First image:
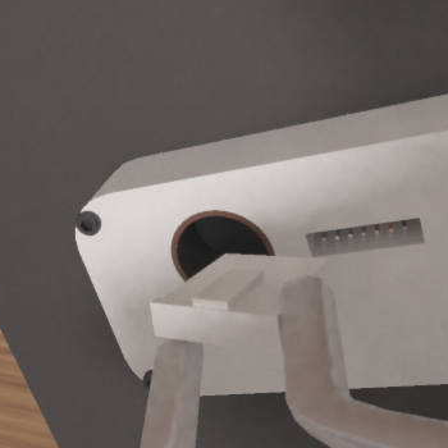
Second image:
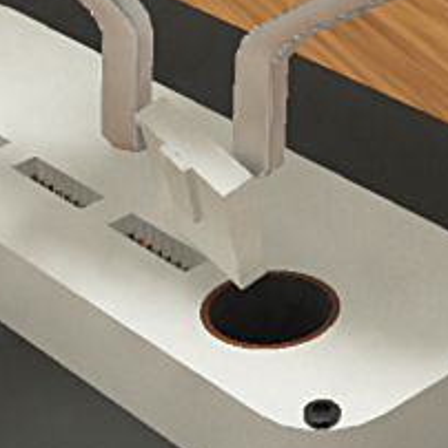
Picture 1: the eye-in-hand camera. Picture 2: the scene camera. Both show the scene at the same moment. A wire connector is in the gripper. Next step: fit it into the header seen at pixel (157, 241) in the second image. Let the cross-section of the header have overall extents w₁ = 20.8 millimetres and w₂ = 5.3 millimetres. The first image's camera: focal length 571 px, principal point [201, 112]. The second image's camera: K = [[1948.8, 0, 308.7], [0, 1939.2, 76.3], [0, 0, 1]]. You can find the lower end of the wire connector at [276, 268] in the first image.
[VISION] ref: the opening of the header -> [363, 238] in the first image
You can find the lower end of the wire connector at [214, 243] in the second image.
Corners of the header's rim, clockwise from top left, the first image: [305, 233], [419, 217], [425, 243], [312, 257]
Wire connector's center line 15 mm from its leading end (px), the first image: [239, 302]
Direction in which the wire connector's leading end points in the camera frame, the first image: [0.51, -0.13, 0.85]
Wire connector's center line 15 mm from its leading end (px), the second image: [201, 182]
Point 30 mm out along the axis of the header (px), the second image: [140, 79]
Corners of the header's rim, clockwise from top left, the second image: [106, 224], [131, 212], [210, 259], [184, 272]
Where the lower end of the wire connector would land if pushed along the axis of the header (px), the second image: [217, 279]
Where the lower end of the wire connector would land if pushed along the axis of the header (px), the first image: [280, 248]
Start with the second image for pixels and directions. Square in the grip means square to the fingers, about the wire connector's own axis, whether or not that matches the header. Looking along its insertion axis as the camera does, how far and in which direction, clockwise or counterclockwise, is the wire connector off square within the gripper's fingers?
It's 24° clockwise off square in the fingers.
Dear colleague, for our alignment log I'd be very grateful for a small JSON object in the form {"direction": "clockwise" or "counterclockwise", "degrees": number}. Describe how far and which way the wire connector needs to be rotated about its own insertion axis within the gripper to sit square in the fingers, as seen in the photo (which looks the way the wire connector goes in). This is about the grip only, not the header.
{"direction": "counterclockwise", "degrees": 24}
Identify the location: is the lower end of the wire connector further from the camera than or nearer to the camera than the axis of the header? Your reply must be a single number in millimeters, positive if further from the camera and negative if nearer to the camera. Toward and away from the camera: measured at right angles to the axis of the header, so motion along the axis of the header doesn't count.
-13.0
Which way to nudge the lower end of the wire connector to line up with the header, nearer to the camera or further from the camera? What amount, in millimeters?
13.0 mm further
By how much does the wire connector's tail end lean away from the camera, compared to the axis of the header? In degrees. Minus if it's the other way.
-20
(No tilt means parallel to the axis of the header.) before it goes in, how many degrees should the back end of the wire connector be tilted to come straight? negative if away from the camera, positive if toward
-20°
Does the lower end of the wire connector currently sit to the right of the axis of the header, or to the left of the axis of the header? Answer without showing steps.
Right
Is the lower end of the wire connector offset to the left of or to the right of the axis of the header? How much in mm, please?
9.0 mm right
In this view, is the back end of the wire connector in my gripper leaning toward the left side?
Yes
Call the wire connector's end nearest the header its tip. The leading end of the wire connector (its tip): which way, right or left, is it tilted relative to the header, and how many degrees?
Right, 5°
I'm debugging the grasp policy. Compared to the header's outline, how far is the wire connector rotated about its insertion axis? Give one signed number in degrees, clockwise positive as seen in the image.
4°
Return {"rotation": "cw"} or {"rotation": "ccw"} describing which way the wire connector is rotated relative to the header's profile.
{"rotation": "cw"}
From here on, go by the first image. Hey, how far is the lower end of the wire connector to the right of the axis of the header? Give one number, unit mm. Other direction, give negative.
-15.1
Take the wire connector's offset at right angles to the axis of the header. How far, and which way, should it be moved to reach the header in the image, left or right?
15.1 mm right
